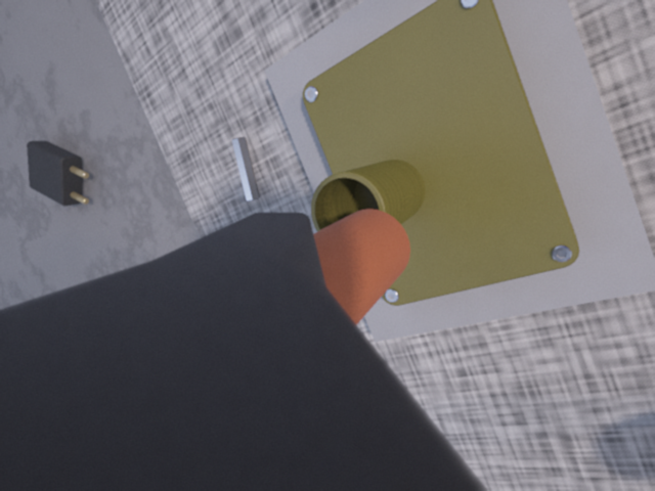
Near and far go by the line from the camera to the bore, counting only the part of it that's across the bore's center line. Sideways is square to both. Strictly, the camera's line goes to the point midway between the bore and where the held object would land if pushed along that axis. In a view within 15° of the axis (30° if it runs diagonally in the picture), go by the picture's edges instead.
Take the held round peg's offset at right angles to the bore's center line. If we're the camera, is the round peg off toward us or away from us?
toward us

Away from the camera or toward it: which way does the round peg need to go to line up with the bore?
away

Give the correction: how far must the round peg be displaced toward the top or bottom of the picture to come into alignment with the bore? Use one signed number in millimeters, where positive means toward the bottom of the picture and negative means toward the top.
-12.0 mm

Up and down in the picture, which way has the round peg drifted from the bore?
Down
